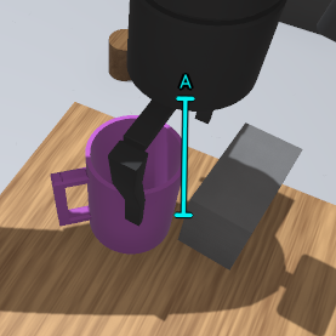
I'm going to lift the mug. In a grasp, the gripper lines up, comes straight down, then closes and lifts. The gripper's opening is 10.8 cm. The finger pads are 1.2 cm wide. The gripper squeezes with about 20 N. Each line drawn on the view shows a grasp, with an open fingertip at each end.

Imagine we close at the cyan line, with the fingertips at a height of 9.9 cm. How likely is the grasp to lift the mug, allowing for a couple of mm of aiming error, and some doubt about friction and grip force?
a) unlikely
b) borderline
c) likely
a
